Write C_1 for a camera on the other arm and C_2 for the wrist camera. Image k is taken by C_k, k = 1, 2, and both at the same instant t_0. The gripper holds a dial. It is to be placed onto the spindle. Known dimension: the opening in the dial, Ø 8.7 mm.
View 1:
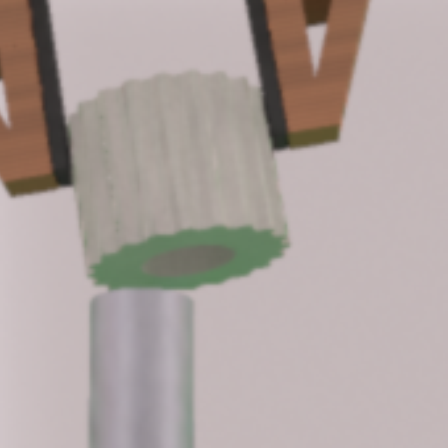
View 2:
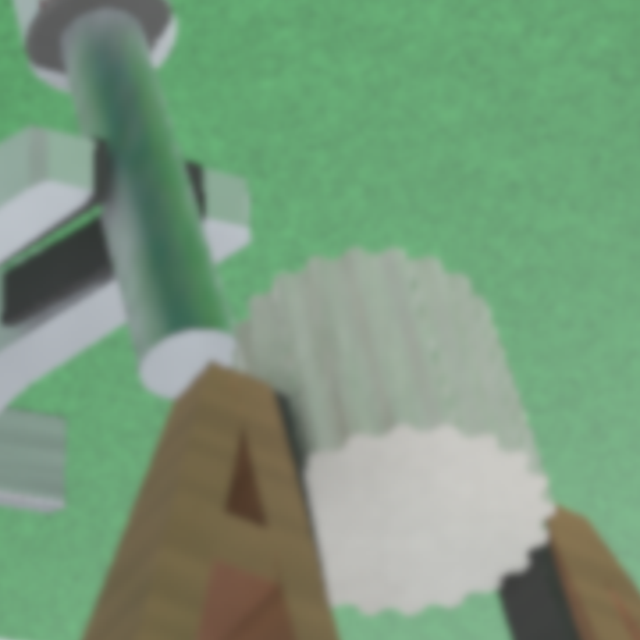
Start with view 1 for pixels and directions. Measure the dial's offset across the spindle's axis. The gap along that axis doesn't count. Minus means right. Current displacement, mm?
-4.0 mm
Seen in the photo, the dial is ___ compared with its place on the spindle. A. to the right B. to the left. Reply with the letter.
A
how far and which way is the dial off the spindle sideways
4.0 mm right
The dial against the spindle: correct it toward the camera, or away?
toward the camera
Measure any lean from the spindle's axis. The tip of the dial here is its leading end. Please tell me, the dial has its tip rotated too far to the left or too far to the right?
Too far to the right.
